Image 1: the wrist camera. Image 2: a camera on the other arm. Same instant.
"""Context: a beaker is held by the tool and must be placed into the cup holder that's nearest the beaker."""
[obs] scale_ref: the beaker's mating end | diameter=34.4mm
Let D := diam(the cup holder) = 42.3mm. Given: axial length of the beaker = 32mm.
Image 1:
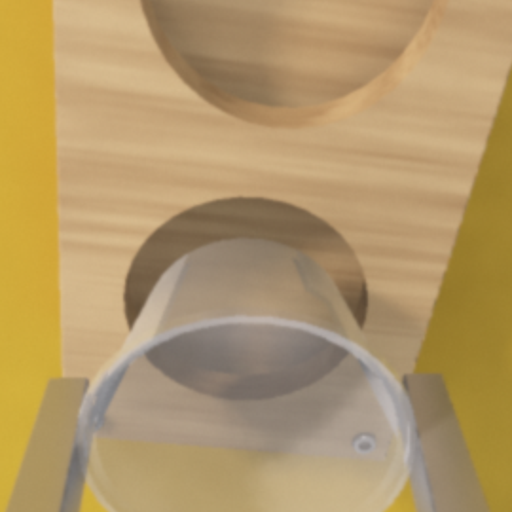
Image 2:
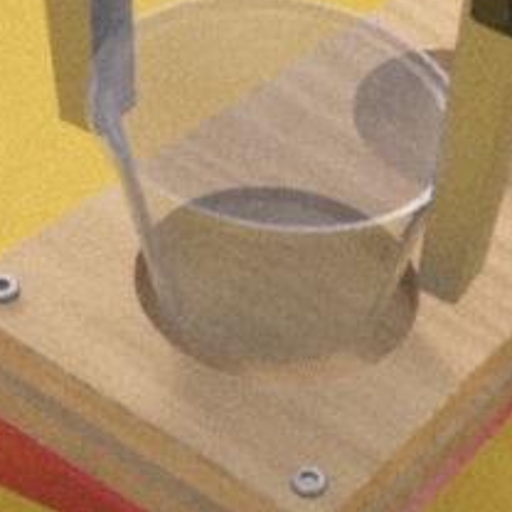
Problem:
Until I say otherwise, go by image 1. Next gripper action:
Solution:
It's lined up and straight, so slide it straight in.
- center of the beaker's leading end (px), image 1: [246, 325]
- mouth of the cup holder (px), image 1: [246, 308]
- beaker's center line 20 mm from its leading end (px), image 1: [247, 401]
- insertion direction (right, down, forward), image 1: [-0.03, -0.68, 0.73]
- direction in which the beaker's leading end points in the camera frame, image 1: [-0.03, -0.68, 0.73]
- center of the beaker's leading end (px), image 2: [273, 278]
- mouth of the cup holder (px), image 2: [281, 279]
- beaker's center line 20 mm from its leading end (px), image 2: [279, 174]
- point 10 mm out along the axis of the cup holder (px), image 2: [284, 230]
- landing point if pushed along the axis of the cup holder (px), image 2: [272, 288]
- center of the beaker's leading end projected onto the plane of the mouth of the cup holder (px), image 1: [246, 318]
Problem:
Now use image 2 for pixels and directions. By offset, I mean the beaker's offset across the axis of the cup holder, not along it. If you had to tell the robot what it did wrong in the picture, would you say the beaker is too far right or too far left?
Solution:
I'd say it's too far left.
